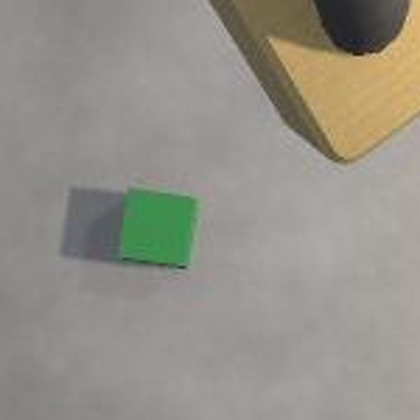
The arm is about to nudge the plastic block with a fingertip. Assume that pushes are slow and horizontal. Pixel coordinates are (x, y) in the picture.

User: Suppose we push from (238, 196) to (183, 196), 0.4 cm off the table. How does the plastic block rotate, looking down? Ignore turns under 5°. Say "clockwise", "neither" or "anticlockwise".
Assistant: anticlockwise

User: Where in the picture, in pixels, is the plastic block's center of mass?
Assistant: (158, 229)
